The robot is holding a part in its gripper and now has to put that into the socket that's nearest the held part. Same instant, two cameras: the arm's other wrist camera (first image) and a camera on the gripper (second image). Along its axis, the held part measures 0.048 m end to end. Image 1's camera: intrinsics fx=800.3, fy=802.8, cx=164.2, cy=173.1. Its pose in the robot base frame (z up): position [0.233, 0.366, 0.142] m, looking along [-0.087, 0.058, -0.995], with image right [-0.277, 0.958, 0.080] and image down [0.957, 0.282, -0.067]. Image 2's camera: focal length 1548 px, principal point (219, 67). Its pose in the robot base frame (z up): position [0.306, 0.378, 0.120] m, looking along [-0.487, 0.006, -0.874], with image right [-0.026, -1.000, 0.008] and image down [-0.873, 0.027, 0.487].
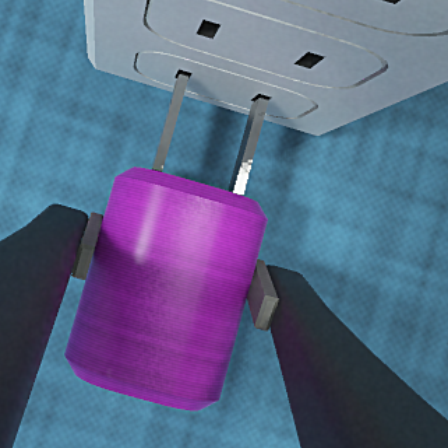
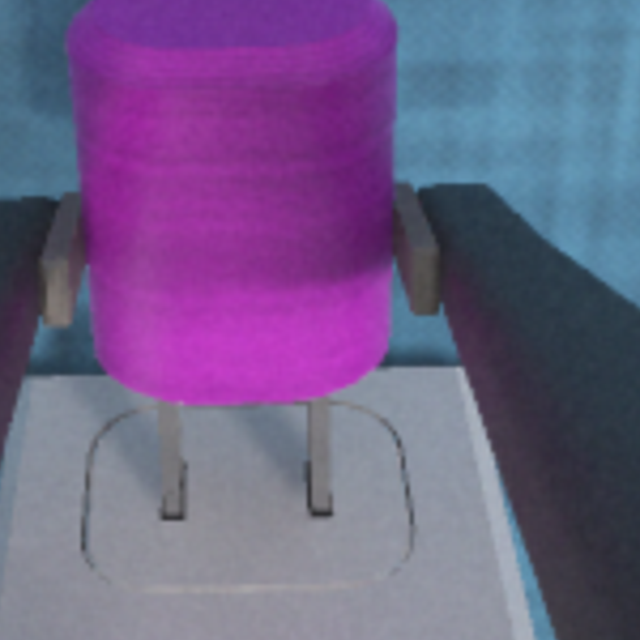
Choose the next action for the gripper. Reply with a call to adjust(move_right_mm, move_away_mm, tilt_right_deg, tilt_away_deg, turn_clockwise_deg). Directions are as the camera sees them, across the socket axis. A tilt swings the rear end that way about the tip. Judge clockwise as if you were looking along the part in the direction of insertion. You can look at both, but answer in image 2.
adjust(0.0, 0.0, 0, 0, 0)
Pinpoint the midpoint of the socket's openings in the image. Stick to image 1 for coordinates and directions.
(222, 87)
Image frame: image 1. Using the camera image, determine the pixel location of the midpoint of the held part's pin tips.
(221, 88)
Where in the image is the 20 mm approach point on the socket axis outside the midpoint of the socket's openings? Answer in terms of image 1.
(186, 211)
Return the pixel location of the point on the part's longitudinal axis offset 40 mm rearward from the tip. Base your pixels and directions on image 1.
(151, 340)
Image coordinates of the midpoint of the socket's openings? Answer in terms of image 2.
(246, 489)
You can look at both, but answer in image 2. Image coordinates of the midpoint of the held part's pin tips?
(246, 488)
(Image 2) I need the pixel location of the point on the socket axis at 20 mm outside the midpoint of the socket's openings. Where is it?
(242, 307)
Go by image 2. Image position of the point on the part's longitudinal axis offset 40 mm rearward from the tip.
(233, 92)
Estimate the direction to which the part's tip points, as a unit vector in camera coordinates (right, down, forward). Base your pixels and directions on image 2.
[0.03, 0.87, 0.48]
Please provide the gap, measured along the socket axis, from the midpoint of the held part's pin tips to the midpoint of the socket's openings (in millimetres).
0.2 mm
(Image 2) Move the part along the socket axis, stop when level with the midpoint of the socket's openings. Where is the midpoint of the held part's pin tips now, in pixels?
(246, 490)
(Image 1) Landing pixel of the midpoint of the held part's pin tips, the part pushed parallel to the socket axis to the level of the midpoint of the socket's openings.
(222, 87)
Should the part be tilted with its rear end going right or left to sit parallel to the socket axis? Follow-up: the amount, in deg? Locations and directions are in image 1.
left, 0.3°
